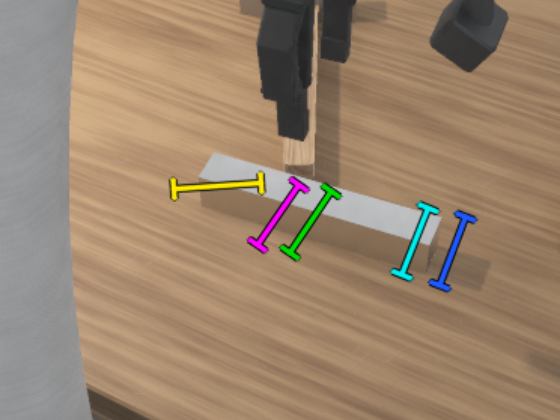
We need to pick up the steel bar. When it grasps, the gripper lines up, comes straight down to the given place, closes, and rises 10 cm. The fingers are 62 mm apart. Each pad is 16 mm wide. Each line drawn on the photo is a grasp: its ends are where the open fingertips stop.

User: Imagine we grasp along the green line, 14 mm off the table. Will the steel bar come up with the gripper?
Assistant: Yes
